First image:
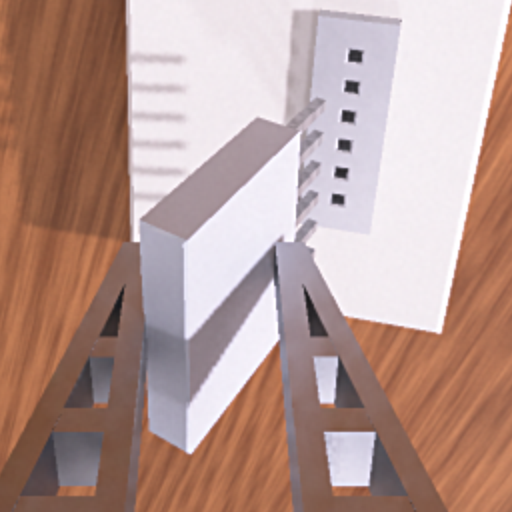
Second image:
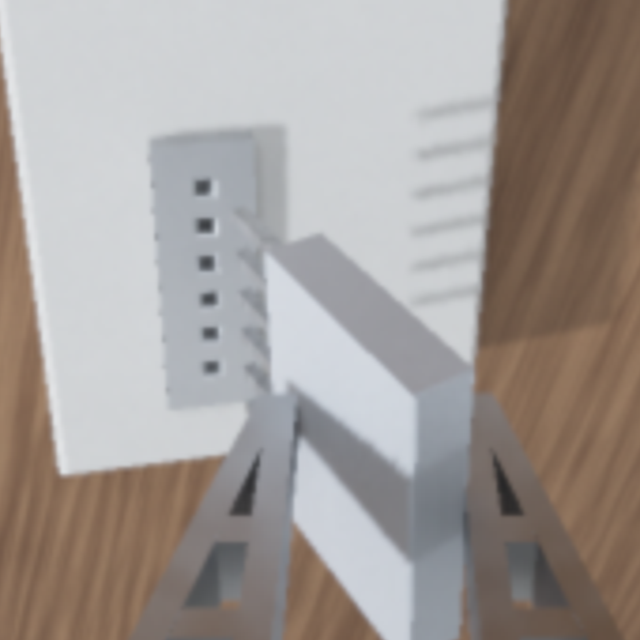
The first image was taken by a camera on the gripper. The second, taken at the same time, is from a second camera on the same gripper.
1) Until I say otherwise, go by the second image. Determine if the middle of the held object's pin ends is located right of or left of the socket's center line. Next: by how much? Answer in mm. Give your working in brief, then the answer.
Leading end at (245, 313), socket at (208, 283)
Gap along the axis ≈ 10.0 mm
Pushed straight in, it lands at (235, 263)
Its miss has a component of 29.6 px right
Scale that way ≈ 8.64 px/mm
Offset = 29.6 / 8.64 = 3.4 mm
Final answer: 3.4 mm right
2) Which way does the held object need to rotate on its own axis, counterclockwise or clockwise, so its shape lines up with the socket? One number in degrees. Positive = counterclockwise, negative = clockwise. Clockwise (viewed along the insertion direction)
-2
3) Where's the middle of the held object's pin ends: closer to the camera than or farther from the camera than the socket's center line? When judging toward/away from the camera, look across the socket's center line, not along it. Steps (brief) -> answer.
The second image: leading end at (245, 313), socket at (208, 283)
The first image: leading end at (315, 181), socket at (345, 132)
Let g be the gap along the axis, d the offset away from the second image's camera, and s the offset to the right in the second image
s ≈ 3.4 mm
In the second image it looks 3.9 mm out along the axis: 0.56 g + 0.83 d - 0.02 s = 3.9
In the first image it looks 7.5 mm out along the axis: 0.54 g - 0.84 d + 0.11 s = 7.5
Solving: g = 10.1 mm, d = -2.0 mm
Final answer: closer
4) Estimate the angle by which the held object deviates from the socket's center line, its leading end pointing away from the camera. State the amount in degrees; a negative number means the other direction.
-2
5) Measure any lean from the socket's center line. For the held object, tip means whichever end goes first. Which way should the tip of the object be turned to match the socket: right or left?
Right
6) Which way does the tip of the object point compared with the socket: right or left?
Left
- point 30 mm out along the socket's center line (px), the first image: (325, 266)
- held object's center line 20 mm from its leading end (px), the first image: (241, 261)
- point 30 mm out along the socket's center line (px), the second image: (235, 462)
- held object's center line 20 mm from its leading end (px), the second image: (340, 419)
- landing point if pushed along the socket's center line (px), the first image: (323, 142)
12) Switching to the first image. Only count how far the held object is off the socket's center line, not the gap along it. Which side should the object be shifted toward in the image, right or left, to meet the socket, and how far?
Right, 3.1 mm
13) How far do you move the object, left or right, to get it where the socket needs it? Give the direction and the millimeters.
3.1 mm right
